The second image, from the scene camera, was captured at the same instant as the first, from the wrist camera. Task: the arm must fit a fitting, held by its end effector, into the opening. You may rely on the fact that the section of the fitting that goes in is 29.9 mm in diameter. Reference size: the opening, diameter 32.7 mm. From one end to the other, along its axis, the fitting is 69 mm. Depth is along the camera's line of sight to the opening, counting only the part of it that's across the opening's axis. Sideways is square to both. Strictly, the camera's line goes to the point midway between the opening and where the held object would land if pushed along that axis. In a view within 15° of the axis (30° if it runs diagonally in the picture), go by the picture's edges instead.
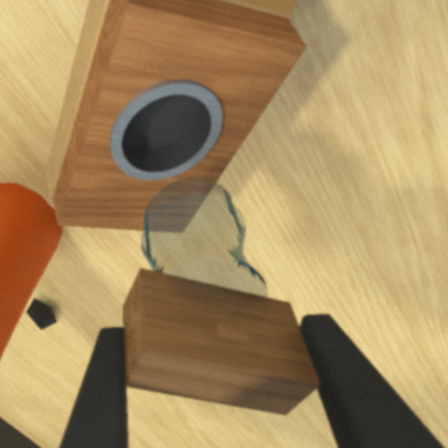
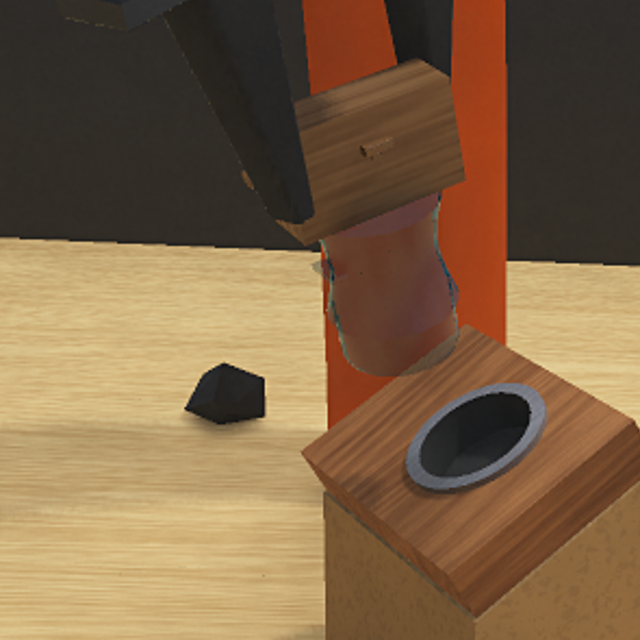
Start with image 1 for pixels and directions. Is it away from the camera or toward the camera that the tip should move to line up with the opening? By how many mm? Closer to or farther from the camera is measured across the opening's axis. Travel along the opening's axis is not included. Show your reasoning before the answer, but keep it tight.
Image 1: tip at [187, 215], opening at [166, 136]
Image 2: tip at [401, 344], opening at [474, 434]
Let g be the gap along the axis, d the offset away from image 1's camera, and s the offset to the right in image 1
s ≈ -2.3 mm
In image 1 it looks 26.2 mm out along the axis: 0.68 g + 0.73 d + 0.01 s = 26.2
In image 2 it looks -4.0 mm across the axis (right is positive): -0.81 d - 0.58 s = -4.0
Solving: g = 31.5 mm, d = 6.6 mm
Final answer: toward, 6.6 mm

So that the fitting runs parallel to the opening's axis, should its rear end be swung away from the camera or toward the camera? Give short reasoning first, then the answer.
If it were straight, the fitting would be seen about 53° from end-on
It's seen about 36° from end-on
Its rear end leans 53 - 36 = 17° toward the camera, so its tip points away from the camera
Final answer: away

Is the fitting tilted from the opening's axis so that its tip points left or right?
right
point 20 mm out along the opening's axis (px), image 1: [181, 176]
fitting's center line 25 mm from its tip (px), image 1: [197, 264]
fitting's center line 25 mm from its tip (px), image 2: [385, 261]
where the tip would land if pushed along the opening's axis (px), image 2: [455, 431]
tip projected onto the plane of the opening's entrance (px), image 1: [164, 152]
